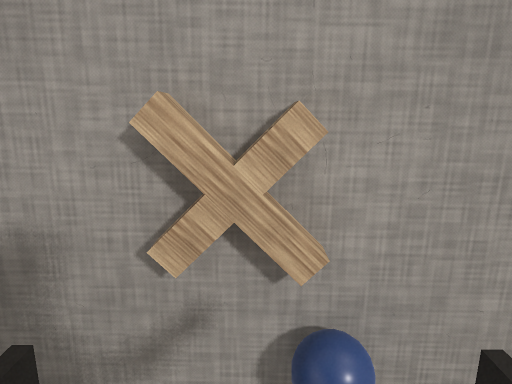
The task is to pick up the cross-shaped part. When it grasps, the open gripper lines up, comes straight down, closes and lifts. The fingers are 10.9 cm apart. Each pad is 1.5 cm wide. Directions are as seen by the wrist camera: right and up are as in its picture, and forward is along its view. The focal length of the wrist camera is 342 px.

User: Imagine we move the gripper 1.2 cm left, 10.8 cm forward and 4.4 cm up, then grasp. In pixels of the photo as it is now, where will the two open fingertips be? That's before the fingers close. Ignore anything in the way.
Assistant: (138, 192) and (330, 194)

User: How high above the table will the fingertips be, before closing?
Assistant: 1.5 cm

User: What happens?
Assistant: It's held firmly, and lifts cleanly.

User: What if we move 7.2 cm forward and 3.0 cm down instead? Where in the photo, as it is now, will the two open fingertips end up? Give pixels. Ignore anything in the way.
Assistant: (138, 352) and (374, 355)

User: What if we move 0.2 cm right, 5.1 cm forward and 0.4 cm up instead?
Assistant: (124, 293) and (395, 295)

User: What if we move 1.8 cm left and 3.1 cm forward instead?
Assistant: (45, 321) and (364, 324)

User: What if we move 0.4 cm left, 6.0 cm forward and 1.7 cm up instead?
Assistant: (119, 257) and (374, 259)

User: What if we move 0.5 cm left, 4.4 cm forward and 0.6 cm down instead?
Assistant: (100, 325) and (388, 327)

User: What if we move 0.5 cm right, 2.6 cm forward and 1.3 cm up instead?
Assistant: (107, 286) and (438, 289)
